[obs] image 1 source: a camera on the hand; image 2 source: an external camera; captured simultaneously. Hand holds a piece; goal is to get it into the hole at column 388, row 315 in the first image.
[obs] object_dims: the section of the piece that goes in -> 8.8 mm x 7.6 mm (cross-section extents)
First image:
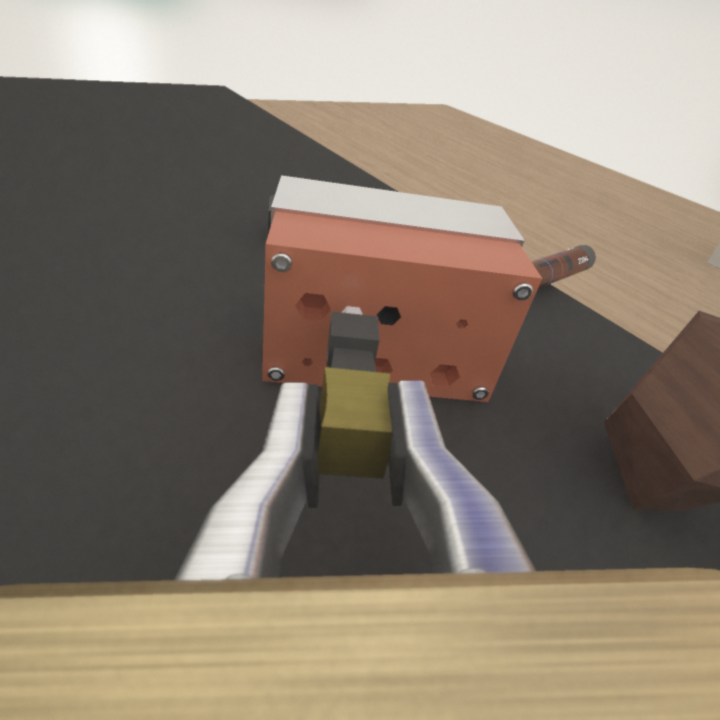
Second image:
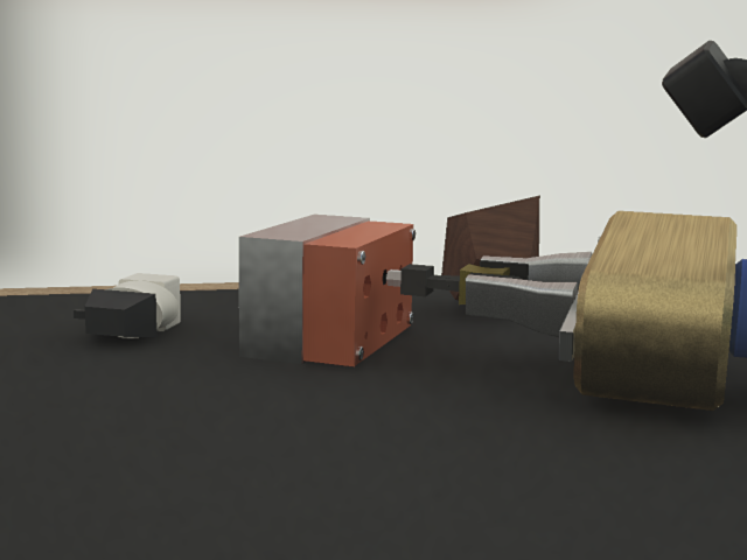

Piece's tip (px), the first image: [351, 315]
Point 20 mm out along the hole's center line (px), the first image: [393, 349]
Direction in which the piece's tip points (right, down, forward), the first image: [-0.02, -0.63, 0.78]
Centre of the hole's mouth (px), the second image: [384, 277]
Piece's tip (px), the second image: [388, 277]
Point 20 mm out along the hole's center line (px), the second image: [420, 280]
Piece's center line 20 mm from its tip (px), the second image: [426, 280]
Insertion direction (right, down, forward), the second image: [-0.94, -0.09, 0.33]
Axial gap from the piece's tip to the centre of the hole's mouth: 7.0 mm
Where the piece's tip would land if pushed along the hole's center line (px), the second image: [376, 276]
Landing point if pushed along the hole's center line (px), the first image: [351, 304]
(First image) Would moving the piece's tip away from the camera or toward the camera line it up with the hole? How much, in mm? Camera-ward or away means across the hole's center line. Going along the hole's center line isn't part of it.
Away, 5.9 mm
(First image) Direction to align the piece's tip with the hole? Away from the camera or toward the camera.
Away
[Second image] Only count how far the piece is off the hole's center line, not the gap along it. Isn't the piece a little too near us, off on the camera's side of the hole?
Yes
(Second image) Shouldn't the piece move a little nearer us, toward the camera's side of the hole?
No
